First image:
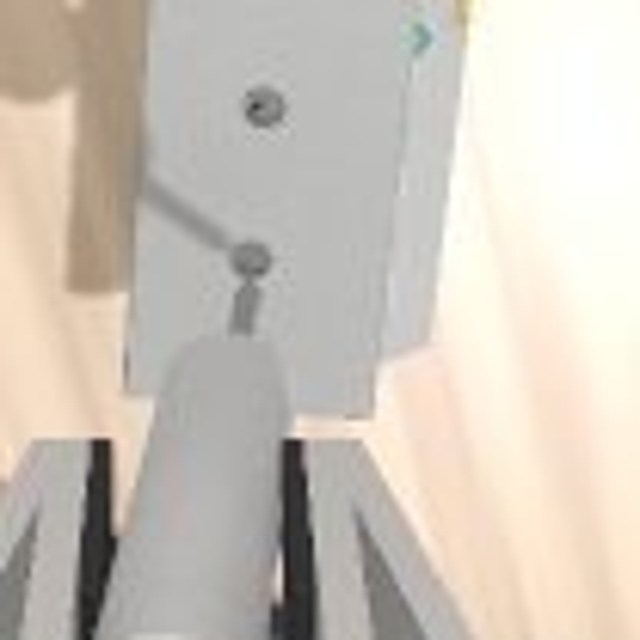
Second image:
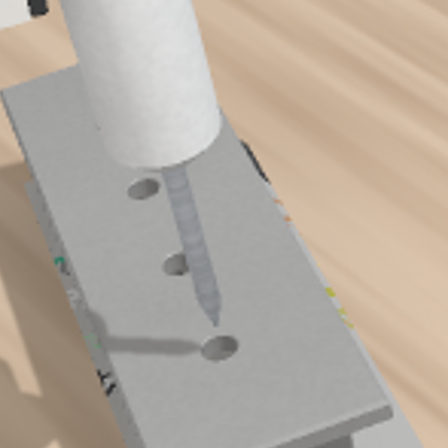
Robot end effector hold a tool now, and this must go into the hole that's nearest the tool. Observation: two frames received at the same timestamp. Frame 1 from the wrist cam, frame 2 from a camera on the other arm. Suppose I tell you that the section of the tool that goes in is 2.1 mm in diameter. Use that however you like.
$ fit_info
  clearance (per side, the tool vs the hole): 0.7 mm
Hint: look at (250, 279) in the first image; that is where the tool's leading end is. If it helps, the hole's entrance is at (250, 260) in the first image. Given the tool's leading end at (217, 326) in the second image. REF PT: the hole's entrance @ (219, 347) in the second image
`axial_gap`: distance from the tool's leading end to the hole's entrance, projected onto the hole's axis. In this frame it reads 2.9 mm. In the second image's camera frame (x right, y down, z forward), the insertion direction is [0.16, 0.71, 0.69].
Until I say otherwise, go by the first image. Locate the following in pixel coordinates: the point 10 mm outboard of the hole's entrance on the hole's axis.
(242, 307)
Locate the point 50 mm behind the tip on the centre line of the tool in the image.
(190, 591)
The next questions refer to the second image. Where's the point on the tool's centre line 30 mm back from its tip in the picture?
(139, 48)
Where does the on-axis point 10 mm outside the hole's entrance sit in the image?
(196, 265)
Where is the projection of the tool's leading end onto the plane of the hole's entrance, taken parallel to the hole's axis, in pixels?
(223, 349)
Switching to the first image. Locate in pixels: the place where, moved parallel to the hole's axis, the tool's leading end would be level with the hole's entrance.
(253, 266)
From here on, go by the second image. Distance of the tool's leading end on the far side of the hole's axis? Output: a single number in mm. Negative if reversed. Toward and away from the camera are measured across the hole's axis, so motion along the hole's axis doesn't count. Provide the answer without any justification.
-0.4
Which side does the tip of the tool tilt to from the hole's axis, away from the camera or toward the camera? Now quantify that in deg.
0°
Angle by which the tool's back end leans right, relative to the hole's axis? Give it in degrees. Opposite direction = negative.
0
